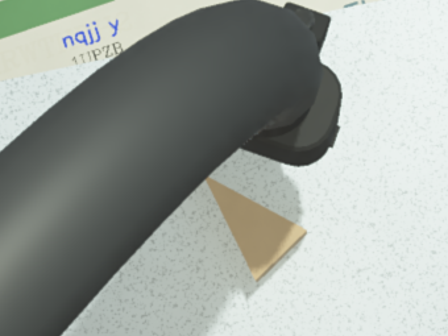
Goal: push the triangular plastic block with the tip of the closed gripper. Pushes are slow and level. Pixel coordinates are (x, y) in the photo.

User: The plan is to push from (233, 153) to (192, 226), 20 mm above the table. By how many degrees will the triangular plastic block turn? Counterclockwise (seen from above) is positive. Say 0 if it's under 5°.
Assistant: 43
